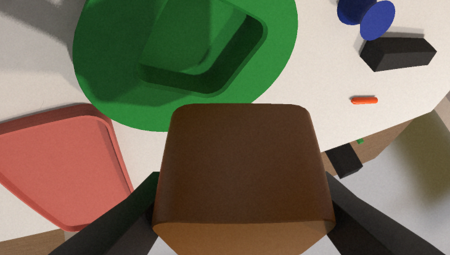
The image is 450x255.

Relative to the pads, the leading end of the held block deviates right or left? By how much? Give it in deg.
0 degrees
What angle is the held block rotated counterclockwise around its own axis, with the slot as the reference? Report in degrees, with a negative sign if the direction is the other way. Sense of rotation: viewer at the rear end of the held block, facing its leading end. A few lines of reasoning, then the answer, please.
Across its leading end, its midline runs from (179, 148) to (300, 148)
Matched to the slot, that would run from (184, 125) to (284, 166)
So it's rolled about 35° counterclockwise
So: 35
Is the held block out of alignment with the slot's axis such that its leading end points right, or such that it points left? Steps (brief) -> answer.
Leading end at (240, 148)
30 mm back along its center line: (241, 207)
If it were straight, that would be at (264, 205)
The difference has a component of 21.0 px left
At about 2.39 px/mm, that's 21.0 / 2.39 = 8.8 mm
Its rear end leans asin(8.8 / 30) = 17° that way, so its leading end points right
So: Right
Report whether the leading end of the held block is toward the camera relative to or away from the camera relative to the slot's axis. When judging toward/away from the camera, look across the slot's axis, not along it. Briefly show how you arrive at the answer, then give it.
Leading end at (240, 148), slot at (201, 51)
Gap along the axis ≈ 53.8 mm
Pushed straight in, it lands at (208, 75)
Its miss has a component of 24.1 px away from the camera
Scale that way ≈ 1.29 px/mm
Offset = 24.1 / 1.29 = 18.7 mm
So: Away
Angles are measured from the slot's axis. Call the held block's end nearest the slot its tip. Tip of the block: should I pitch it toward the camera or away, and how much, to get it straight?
Toward, 12°
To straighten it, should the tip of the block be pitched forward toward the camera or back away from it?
The tip should be pitched forward toward the camera.
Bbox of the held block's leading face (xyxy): [166, 103, 316, 178]
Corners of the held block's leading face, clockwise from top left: (166, 103), (316, 104), (288, 178), (188, 178)
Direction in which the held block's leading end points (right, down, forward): [0.00, -0.81, 0.59]
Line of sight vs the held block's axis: 53 degrees
